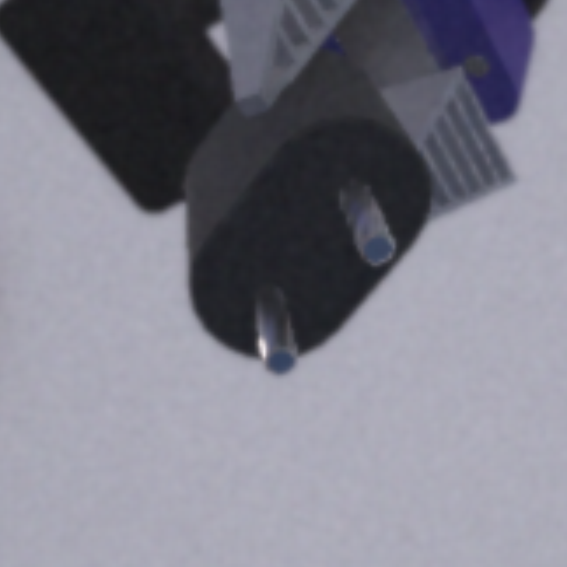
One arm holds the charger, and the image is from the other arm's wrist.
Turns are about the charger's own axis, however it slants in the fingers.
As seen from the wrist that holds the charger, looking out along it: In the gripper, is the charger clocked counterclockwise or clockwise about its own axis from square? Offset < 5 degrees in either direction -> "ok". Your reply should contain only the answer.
Clockwise
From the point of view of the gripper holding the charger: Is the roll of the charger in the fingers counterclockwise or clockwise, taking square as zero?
Clockwise
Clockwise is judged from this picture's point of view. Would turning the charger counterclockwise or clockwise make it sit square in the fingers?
Clockwise
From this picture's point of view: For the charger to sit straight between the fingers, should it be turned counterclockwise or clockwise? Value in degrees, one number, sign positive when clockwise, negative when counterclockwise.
20.7
